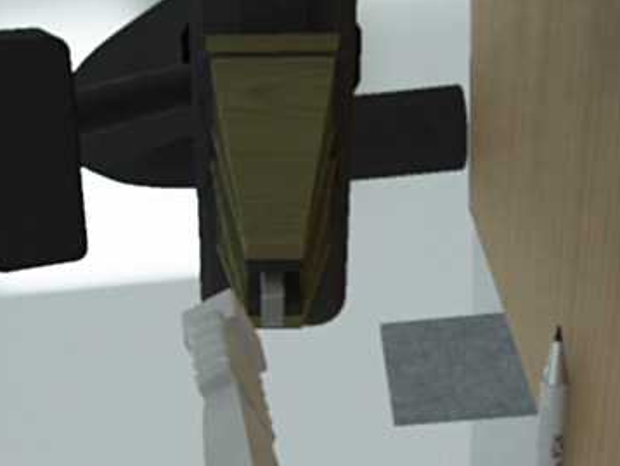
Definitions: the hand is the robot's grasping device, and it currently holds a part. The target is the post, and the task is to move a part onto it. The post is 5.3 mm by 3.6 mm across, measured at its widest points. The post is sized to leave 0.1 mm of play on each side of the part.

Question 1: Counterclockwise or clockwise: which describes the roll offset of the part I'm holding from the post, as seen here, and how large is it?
Counterclockwise, 26°.
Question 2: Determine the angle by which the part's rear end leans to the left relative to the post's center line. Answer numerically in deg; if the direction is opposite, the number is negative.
-7
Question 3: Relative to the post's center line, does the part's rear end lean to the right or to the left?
right
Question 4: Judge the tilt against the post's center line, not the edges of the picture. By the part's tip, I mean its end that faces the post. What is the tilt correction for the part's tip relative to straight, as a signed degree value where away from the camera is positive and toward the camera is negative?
+3°
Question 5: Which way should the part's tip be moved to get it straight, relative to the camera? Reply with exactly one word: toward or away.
away
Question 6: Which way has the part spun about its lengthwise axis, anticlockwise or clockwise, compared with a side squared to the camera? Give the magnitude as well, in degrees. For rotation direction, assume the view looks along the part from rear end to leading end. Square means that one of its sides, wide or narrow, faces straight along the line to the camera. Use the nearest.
19° anticlockwise
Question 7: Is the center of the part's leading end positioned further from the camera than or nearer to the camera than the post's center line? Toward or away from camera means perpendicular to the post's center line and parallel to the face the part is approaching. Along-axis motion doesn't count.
further
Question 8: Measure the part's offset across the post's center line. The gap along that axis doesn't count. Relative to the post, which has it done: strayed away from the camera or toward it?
away
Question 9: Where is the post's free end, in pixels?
x=272, y=311
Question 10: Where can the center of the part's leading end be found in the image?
x=220, y=326
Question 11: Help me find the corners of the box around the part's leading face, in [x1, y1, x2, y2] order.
[179, 286, 261, 365]
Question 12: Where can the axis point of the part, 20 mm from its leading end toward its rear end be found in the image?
x=232, y=392
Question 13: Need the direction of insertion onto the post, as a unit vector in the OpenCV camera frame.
[0.02, -0.47, 0.88]
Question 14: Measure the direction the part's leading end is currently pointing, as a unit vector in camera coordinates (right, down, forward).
[-0.10, -0.51, 0.85]
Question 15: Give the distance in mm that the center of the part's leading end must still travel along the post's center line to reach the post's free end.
2 mm
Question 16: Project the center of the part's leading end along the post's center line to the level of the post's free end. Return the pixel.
x=221, y=320
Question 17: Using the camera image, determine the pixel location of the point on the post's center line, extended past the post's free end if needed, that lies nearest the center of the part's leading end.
x=272, y=317
